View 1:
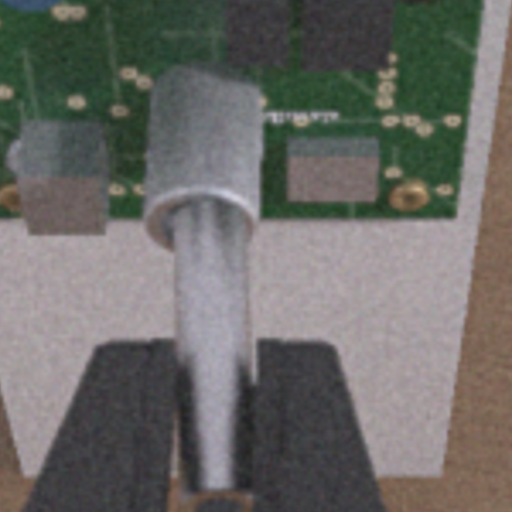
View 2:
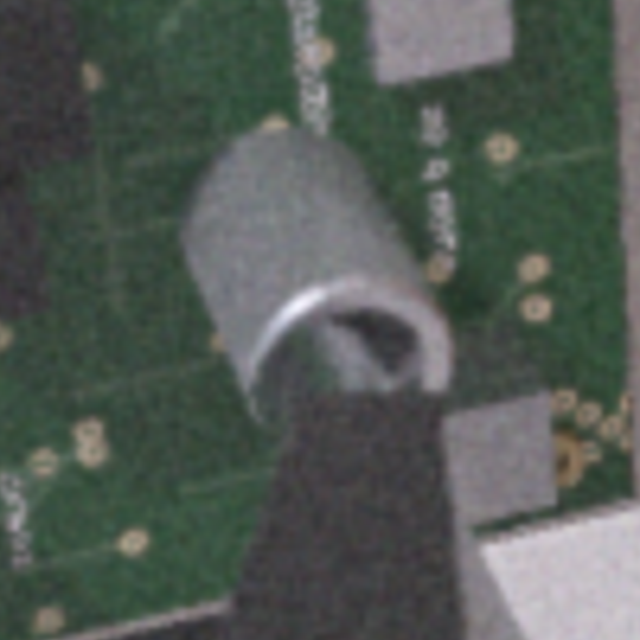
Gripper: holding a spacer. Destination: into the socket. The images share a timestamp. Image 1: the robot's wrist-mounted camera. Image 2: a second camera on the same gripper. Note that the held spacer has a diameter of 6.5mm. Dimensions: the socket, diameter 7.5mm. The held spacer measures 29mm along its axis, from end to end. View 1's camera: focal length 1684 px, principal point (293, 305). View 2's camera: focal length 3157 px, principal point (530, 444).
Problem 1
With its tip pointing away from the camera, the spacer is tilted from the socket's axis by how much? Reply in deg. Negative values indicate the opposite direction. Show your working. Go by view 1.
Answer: If it were straight, the spacer would be seen about 52° from end-on
It's seen about 52° from end-on
Its rear end leans 52 - 52 = 0°
Answer: 0

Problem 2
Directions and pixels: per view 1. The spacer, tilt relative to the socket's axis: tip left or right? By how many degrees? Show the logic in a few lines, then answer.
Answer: Tip at (209, 222)
20 mm back along its center line: (216, 412)
If it were straight, that would be at (203, 413)
The difference has a component of 13.0 px right
At about 12.04 px/mm, that's 13.0 / 12.04 = 1.1 mm
Its rear end leans asin(1.1 / 20) = 3° that way, so its tip points left
Answer: 3 deg left

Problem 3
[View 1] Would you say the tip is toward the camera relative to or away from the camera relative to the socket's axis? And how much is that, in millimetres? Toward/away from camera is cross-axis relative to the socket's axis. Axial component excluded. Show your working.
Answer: View 1: tip at (209, 222), socket at (201, 226)
View 2: tip at (314, 382), socket at (354, 372)
Let g be the gap along the axis, d the offset away from view 1's camera, and s the offset to the right in view 1
s ≈ 0.8 mm
In view 1 it looks -0.4 mm out along the axis: 0.79 g + 0.61 d = -0.4
In view 2 it looks -1.9 mm across the axis (right is positive): 0.94 d + 0.34 s = -1.9
Solving: g = 1.3 mm, d = -2.3 mm
Answer: 2.3 mm toward
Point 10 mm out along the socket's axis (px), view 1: (197, 316)
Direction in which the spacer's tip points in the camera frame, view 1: [-0.05, -0.82, 0.57]
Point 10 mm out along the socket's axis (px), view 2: (410, 487)
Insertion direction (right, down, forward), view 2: [-0.31, -0.56, 0.77]
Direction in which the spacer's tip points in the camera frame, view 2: [-0.30, -0.52, 0.80]
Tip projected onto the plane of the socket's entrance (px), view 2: (307, 367)
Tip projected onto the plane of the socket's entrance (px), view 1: (210, 211)
